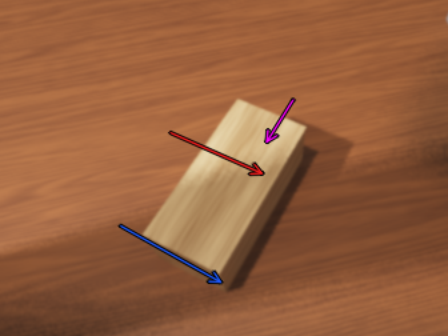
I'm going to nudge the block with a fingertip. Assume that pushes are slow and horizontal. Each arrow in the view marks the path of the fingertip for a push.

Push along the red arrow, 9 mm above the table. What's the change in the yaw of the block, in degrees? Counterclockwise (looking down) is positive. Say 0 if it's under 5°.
-45
